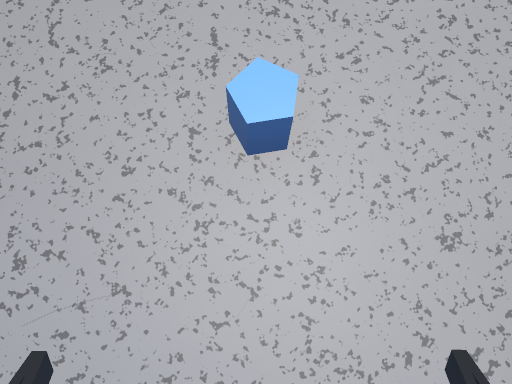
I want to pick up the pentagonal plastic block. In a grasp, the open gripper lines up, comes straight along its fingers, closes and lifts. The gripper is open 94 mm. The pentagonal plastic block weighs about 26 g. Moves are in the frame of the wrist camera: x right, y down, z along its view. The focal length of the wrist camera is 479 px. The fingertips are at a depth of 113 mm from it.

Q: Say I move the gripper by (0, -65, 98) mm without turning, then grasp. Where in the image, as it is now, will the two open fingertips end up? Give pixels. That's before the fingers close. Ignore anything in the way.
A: (146, 134) and (360, 134)

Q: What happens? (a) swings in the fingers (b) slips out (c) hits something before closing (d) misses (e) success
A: d
